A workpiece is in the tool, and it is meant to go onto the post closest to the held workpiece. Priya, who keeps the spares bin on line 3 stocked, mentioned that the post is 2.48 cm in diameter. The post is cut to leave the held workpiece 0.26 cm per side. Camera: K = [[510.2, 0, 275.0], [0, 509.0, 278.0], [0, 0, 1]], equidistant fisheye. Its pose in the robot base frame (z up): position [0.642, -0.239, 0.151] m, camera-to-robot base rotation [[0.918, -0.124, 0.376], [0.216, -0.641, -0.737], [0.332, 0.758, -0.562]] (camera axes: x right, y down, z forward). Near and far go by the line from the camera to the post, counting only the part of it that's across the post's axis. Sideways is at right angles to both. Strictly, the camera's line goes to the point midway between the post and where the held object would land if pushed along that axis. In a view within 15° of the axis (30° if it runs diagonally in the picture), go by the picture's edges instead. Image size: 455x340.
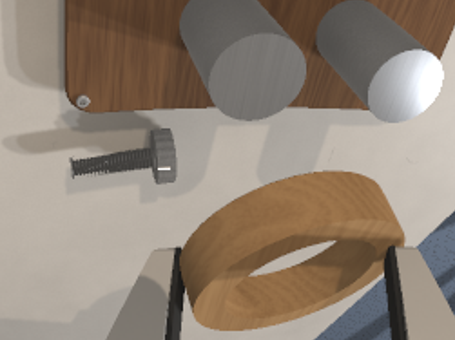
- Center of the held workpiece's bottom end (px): (284, 237)
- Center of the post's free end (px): (258, 78)
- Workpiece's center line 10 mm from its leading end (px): (302, 282)
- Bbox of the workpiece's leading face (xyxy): [179, 169, 383, 289]
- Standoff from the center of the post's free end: 43 mm
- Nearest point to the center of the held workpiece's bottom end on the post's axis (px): (330, 192)
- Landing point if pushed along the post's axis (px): (225, 117)
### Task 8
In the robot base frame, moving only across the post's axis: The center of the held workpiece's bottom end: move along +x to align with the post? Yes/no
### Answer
Yes
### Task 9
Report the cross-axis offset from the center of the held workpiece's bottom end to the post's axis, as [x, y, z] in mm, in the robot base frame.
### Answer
[6.5, 11.4, 0.0]
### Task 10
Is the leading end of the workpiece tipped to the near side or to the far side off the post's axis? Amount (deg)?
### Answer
12° to the near side
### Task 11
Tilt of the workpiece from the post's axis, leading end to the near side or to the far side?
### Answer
Near side
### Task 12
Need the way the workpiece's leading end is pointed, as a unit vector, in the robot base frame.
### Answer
[-0.06, 0.22, -0.97]
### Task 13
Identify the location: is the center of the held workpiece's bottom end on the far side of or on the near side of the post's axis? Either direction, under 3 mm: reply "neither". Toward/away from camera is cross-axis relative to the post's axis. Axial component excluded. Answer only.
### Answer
Far side
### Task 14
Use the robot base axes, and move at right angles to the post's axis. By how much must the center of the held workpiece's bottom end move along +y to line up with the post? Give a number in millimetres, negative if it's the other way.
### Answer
11
